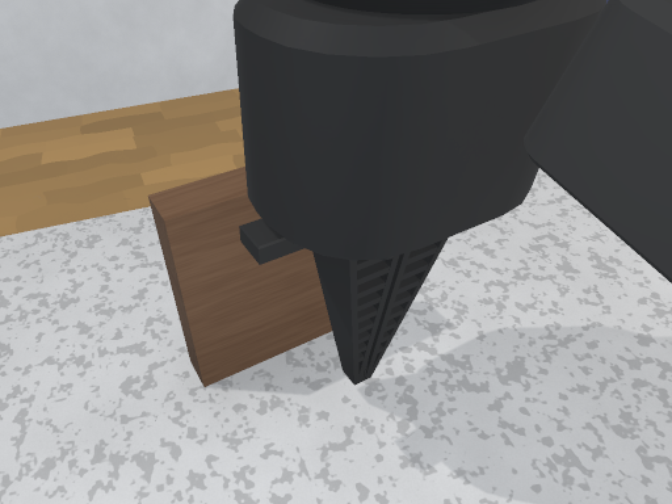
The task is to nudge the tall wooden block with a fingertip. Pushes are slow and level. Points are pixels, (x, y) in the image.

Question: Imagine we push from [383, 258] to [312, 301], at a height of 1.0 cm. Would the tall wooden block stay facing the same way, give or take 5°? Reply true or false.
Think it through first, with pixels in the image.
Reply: In the image, it goes mostly left.
The center of mass is at [260, 275]. Projected to the push's height, it's at [264, 330].
The push's line passes through the center of mass.
Pushing left, through the center of mass, slides it with almost no turn.
Answer: true
